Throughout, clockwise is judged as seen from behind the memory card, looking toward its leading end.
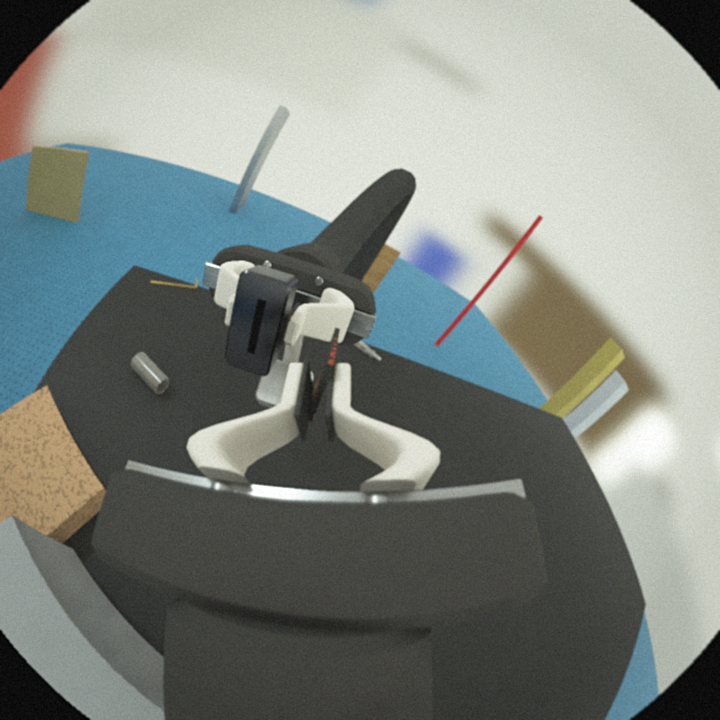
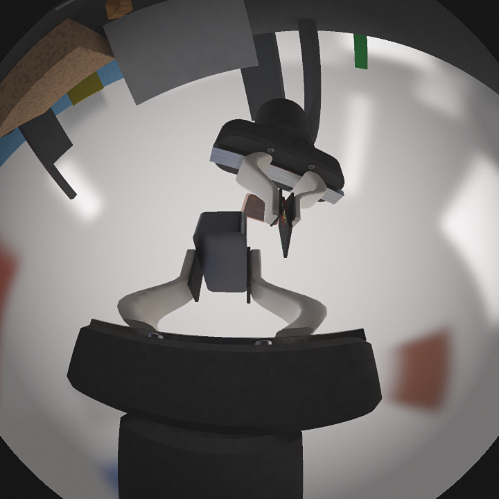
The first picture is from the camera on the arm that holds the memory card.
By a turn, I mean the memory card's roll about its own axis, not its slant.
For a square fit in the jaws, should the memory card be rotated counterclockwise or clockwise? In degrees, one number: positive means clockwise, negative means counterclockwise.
-20

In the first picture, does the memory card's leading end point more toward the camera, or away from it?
away

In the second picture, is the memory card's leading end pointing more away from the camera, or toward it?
toward
